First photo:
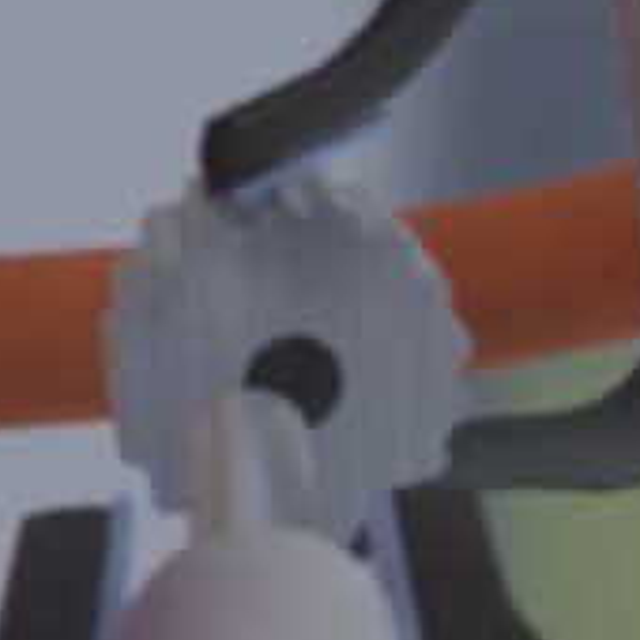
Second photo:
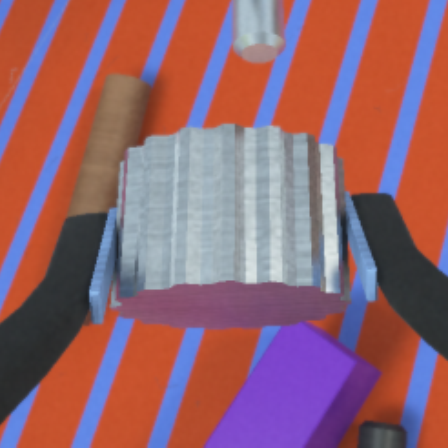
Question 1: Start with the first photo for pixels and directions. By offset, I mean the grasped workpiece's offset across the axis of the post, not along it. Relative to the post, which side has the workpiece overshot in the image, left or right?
Right

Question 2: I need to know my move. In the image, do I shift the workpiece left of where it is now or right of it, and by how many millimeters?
Left of it, 4 mm

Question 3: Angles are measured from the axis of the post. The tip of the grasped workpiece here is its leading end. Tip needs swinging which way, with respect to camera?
Away from the camera.

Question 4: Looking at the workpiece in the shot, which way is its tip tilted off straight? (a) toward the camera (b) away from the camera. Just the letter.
a

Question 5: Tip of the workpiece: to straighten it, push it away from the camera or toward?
Away

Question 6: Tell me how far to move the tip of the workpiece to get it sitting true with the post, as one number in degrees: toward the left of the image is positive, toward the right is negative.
5°

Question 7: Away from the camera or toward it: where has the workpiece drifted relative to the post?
Away from it
